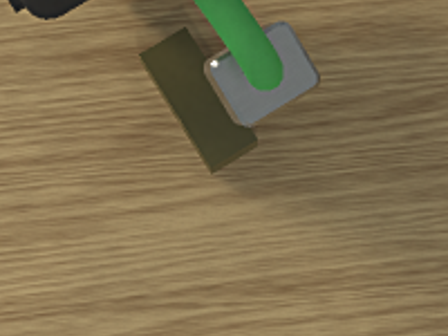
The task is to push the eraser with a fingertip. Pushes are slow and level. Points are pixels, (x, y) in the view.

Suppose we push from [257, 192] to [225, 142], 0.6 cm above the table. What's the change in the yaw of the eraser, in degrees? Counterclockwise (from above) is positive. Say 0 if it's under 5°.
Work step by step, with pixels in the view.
In the view, it goes mostly up.
The center of mass is at [198, 100].
The push's line passes through the center of mass.
Pushing up, through the center of mass, slides it with almost no turn.
Answer: 0
